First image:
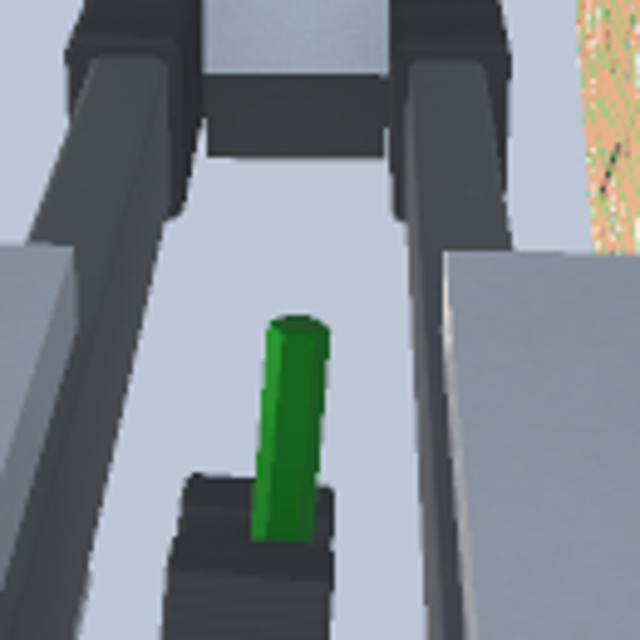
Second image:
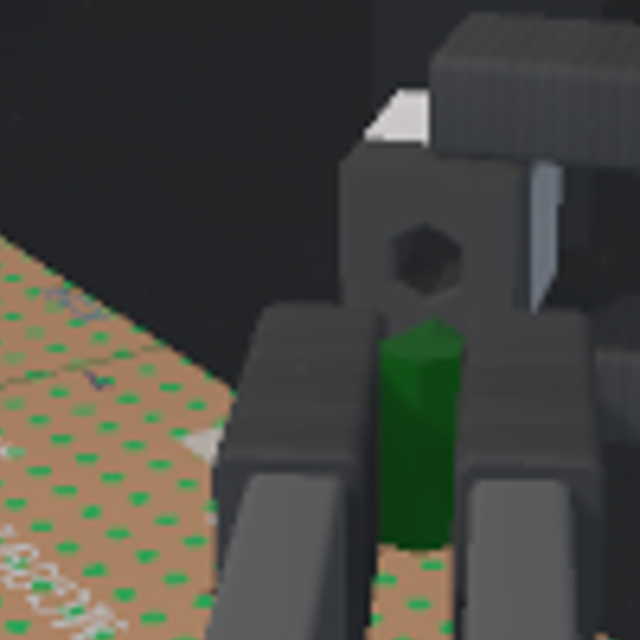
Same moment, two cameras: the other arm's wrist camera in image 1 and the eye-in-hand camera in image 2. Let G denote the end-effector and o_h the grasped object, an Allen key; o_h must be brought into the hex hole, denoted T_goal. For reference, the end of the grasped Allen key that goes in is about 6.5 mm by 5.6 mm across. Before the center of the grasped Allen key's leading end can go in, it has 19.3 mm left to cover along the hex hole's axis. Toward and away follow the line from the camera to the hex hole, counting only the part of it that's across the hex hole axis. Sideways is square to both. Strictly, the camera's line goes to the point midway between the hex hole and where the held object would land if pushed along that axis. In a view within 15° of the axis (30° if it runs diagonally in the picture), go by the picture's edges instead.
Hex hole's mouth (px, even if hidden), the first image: [299, 127]
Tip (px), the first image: [299, 322]
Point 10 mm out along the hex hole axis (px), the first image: [299, 217]
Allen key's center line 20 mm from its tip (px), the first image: [284, 509]
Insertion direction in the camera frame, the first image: [0.00, -0.94, -0.34]
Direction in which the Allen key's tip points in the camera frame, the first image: [0.08, -0.98, -0.17]
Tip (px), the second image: [434, 352]
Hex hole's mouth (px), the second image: [426, 264]
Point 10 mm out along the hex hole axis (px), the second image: [401, 304]
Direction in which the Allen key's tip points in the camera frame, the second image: [0.02, -0.40, 0.92]
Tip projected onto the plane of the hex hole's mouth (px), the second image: [480, 271]
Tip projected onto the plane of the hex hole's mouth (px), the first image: [299, 146]
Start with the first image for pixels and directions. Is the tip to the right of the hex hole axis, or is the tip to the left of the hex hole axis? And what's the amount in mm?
0 mm
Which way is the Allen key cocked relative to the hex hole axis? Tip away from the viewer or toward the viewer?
Away
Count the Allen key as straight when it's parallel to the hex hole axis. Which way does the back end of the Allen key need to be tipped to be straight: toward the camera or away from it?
The back end needs to be tipped away from the camera.
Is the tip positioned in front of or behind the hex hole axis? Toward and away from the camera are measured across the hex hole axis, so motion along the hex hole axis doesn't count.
In front
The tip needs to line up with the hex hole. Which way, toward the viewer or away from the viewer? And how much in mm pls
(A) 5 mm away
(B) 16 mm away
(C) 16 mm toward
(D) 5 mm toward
A
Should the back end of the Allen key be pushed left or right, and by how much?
Right, 5°
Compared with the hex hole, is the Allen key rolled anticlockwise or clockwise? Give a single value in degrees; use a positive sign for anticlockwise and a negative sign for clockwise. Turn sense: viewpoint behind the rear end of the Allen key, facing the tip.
0
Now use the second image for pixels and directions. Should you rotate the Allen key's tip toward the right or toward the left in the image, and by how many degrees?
Toward the right, 7°
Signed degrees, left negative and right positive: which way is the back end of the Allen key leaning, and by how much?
+7°
